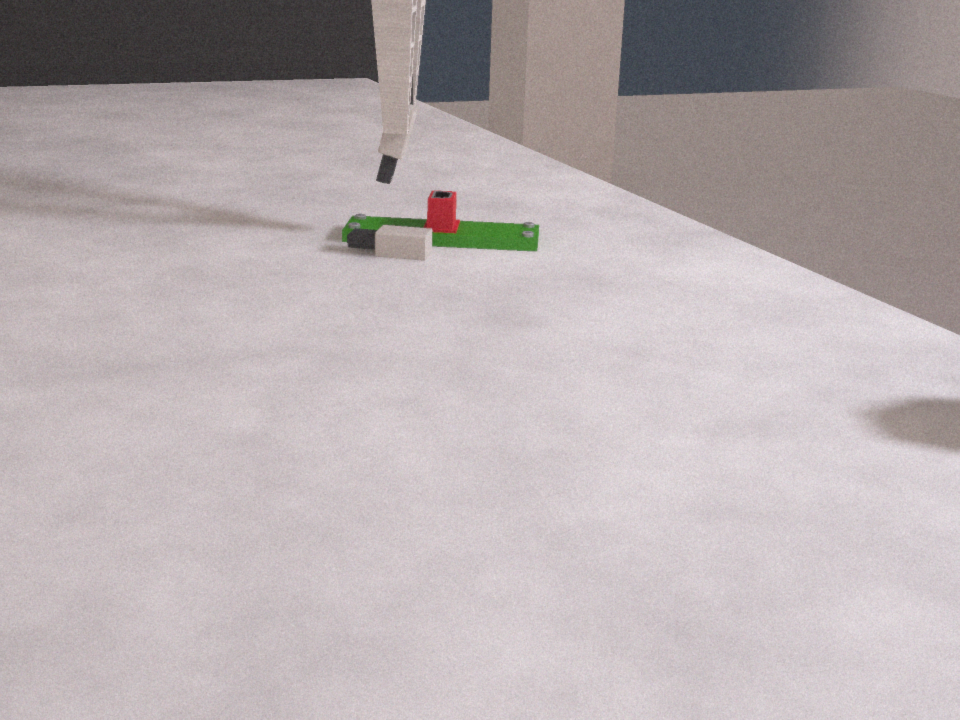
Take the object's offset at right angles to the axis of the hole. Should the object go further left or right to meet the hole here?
right
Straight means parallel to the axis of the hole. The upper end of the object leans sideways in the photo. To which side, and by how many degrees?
Right, 15°
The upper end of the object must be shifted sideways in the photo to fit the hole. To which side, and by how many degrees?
Left, 15°
